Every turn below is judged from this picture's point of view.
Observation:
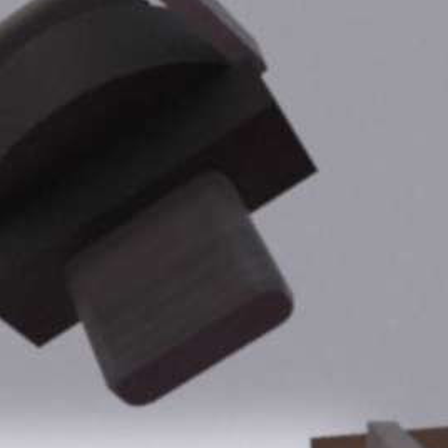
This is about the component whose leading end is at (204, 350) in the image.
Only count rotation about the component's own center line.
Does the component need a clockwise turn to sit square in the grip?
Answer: no
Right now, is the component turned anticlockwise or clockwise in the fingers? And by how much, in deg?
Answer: 16.4° clockwise
